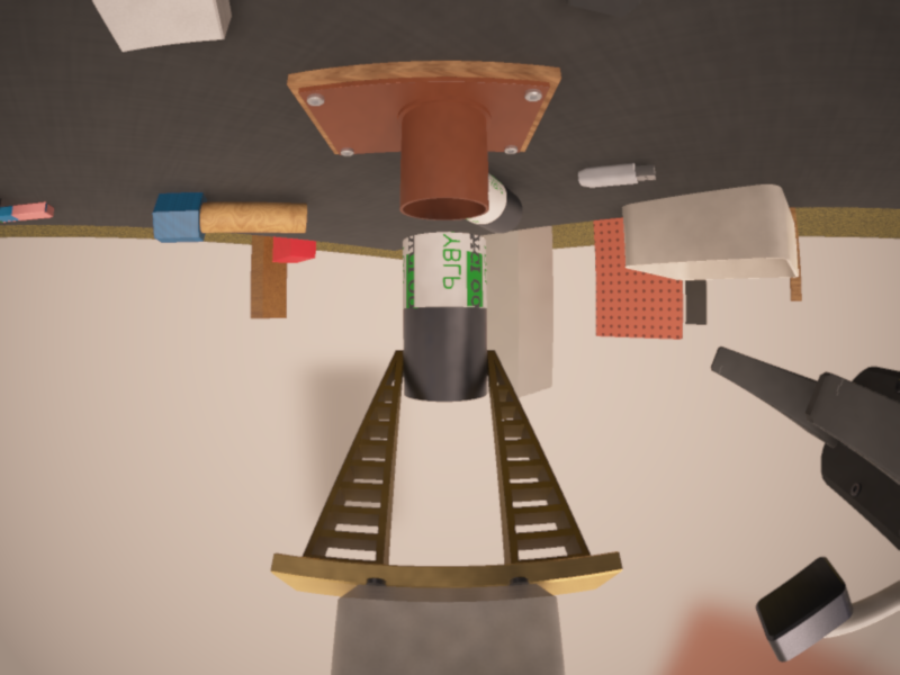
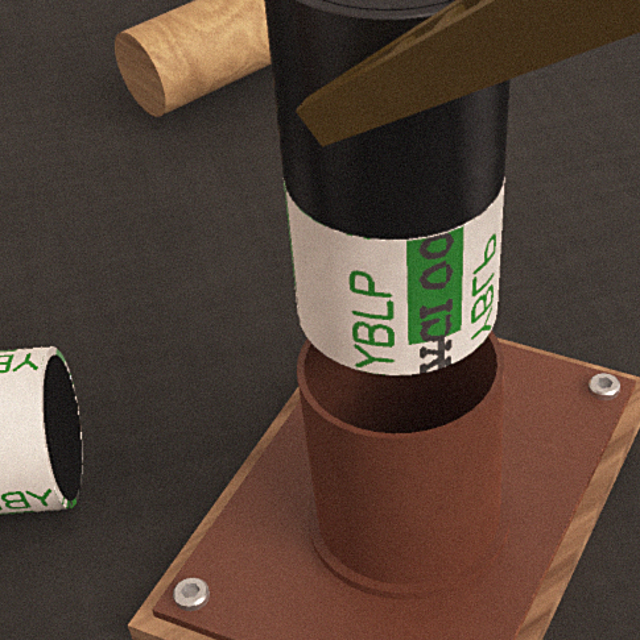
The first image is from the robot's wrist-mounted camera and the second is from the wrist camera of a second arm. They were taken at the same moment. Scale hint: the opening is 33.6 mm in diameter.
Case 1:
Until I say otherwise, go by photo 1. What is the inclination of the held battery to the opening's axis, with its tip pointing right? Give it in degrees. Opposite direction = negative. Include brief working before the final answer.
Tip at (444, 241)
50 mm back along its center line: (445, 367)
If it were straight, that would be at (444, 366)
The difference has a component of 0.6 px right
At about 2.53 px/mm, that's 0.6 / 2.53 = 0.2 mm
Its tail end leans asin(0.2 / 50) = 0° that way
=> 0

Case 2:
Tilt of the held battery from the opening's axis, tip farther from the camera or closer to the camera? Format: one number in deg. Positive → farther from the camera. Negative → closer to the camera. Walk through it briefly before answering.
If it were straight, the held battery would be seen about 79° from end-on
It's seen about 78° from end-on
Its tail end leans 79 - 78 = 1° closer to the camera, so its tip points farther from the camera
=> +1
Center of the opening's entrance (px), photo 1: (444, 210)
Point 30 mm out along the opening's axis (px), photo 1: (444, 283)
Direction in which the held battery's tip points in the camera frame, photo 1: [-0.01, -1.00, -0.02]
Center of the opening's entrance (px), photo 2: (400, 363)
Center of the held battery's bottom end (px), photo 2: (397, 306)
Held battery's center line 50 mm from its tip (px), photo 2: (390, 27)
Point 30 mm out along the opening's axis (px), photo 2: (392, 222)
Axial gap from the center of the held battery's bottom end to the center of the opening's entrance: 12.9 mm
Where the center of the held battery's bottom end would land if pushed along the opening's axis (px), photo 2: (400, 363)
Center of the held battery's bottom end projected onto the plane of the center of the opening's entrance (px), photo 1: (444, 210)
